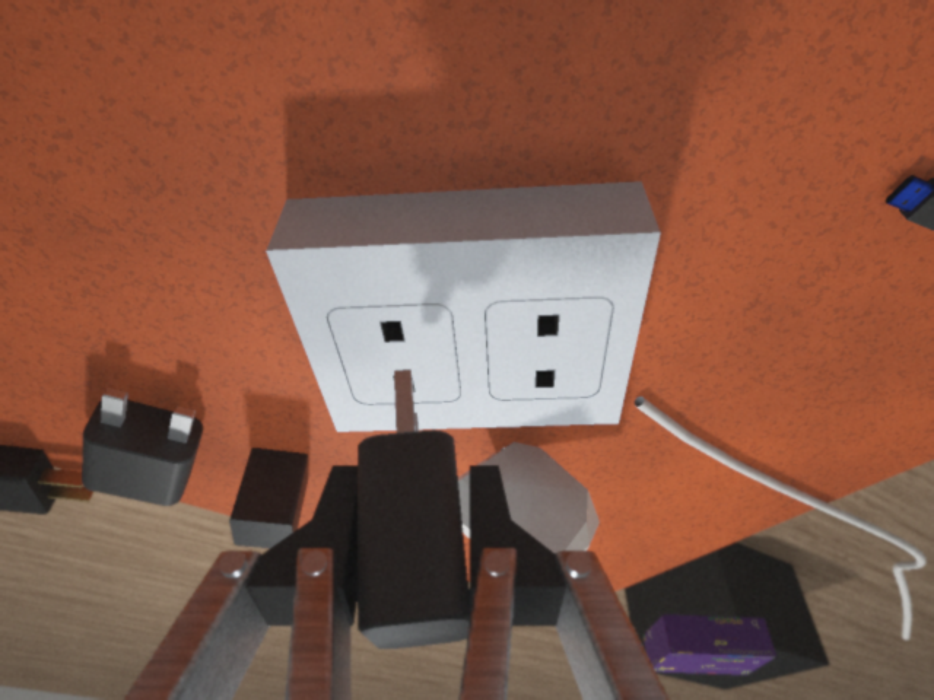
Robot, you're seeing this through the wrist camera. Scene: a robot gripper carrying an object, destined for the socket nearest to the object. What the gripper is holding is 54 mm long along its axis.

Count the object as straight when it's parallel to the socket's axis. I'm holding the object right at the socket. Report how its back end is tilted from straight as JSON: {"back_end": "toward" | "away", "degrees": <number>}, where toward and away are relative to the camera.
{"back_end": "away", "degrees": 9.1}

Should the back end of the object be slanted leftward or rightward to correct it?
It should be slanted leftward.

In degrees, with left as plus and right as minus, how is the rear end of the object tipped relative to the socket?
-7.7°

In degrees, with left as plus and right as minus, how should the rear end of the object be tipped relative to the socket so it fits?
+7.7°

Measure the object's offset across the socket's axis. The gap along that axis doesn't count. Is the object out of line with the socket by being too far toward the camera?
Yes

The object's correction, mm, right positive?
-3.3 mm

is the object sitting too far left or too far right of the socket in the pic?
too far right

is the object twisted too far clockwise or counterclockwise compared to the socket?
clockwise

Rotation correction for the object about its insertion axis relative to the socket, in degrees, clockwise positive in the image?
-3.6

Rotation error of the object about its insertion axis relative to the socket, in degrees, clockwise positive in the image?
+3.6
